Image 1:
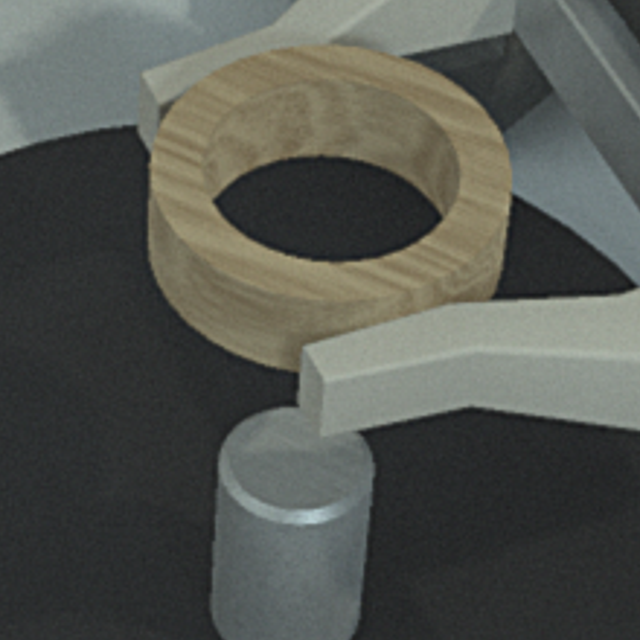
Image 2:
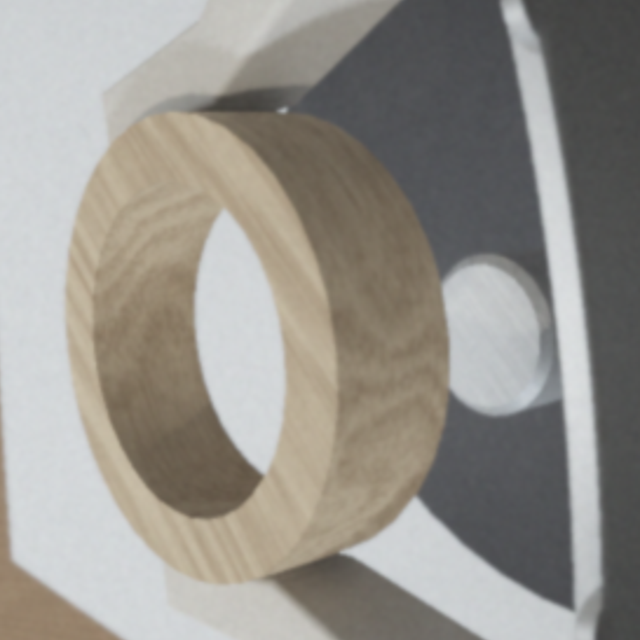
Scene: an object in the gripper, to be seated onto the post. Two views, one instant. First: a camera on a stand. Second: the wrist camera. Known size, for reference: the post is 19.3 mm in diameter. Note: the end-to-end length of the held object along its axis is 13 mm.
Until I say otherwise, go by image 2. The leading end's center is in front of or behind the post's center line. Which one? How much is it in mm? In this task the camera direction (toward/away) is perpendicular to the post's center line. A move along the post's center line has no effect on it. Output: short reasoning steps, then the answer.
Image 2: leading end at (285, 335), post at (483, 336)
Image 1: leading end at (324, 244), post at (296, 458)
Let g be the gap along the axis, d the offset away from image 2's camera, and s the offset downward in image 2
s ≈ -3.7 mm
In image 2 it looks 18.4 mm out along the axis: 0.64 g + 0.77 d + 0.02 s = 18.4
In image 1 it looks 25.7 mm out along the axis: 0.65 g - 0.39 d - 0.65 s = 25.7
Solving: g = 33.5 mm, d = -3.9 mm
So: 3.9 mm in front
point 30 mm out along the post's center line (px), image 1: (309, 294)
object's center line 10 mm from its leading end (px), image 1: (329, 185)
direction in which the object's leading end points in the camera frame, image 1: [0.00, 0.66, 0.75]
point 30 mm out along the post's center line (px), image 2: (293, 372)
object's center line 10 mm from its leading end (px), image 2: (200, 348)
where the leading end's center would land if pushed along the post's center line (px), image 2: (502, 301)
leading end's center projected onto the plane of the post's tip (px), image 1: (309, 428)
